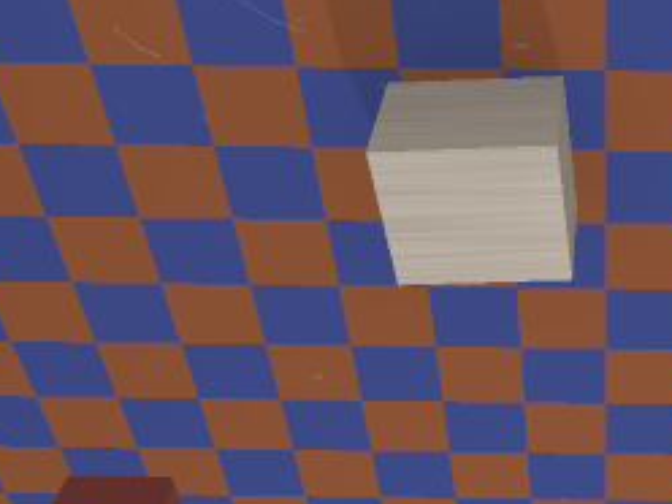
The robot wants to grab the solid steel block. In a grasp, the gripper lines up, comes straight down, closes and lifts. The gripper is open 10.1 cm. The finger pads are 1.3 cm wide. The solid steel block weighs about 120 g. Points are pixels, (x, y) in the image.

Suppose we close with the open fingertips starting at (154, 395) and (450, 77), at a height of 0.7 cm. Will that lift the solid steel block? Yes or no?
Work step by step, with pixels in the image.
Way in: clear.
The fingers overlap it by 1.1 cm from their tips.
They only catch its edge, so the first finger pushes it aside.
Answer: No
